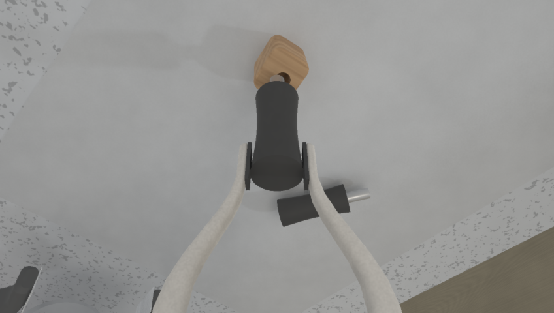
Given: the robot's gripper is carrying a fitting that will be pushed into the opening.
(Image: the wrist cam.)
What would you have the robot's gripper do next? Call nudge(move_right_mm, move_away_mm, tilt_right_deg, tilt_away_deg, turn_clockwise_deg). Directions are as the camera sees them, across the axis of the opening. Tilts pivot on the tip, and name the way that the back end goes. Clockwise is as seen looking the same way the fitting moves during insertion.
nudge(2.9, 1.0, 4, -9, 0)
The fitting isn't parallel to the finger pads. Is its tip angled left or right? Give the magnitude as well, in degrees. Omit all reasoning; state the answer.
0 degrees
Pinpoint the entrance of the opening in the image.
[282, 80]
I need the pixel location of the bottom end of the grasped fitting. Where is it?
[276, 81]
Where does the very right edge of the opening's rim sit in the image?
[290, 79]
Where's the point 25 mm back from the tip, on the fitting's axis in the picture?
[276, 110]
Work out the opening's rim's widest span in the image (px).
16
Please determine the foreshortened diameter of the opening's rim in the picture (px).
15
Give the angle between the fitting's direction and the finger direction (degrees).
0
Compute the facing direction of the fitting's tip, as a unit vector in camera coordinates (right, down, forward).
[0.00, -0.70, 0.71]
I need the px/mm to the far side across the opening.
1.8
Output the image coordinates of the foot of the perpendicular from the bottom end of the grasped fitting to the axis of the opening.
[282, 82]
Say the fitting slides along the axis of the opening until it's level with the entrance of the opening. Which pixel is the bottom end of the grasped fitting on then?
[276, 79]
